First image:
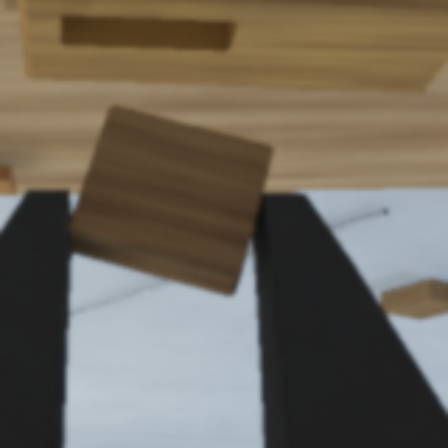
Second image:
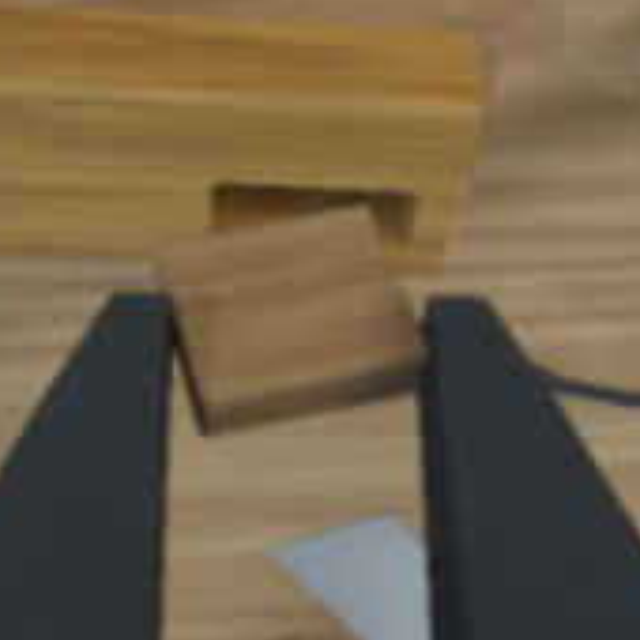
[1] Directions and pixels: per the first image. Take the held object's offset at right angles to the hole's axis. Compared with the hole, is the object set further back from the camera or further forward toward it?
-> Further back

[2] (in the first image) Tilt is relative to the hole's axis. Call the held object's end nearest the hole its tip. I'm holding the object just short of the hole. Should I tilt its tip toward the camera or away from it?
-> Toward the camera.

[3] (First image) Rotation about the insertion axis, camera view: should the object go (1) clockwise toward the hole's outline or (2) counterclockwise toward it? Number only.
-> 1

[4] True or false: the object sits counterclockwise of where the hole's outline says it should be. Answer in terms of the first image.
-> True.

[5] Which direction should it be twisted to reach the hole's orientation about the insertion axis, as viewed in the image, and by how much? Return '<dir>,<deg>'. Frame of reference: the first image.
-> clockwise,2.7

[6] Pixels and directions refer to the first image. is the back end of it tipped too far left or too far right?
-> left

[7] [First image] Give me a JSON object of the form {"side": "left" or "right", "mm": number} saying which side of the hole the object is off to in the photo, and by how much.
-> {"side": "right", "mm": 5.9}
